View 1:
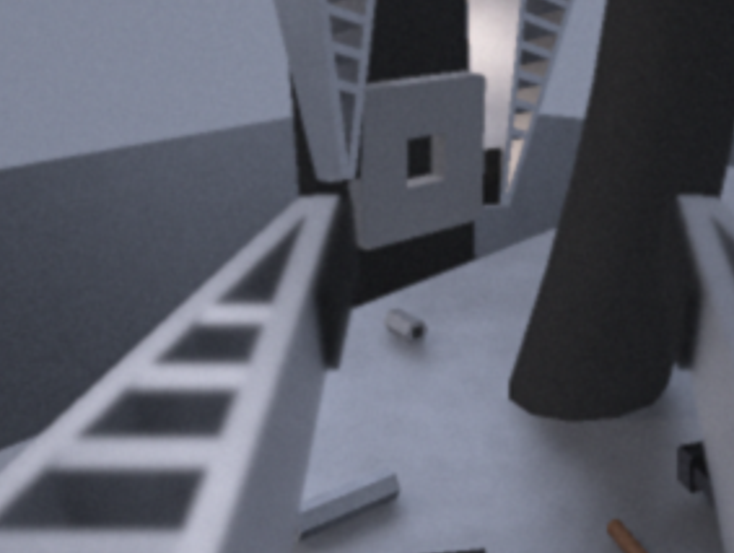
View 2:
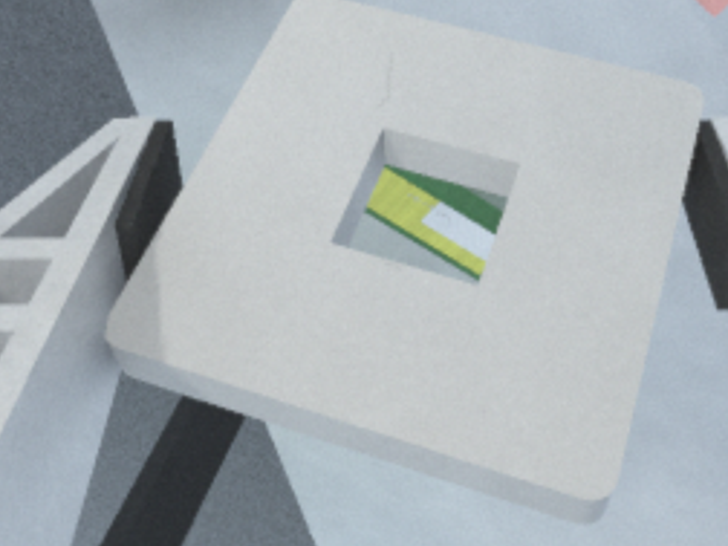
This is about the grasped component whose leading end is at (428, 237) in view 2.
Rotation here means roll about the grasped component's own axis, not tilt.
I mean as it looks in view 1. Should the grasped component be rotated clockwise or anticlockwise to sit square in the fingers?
Clockwise
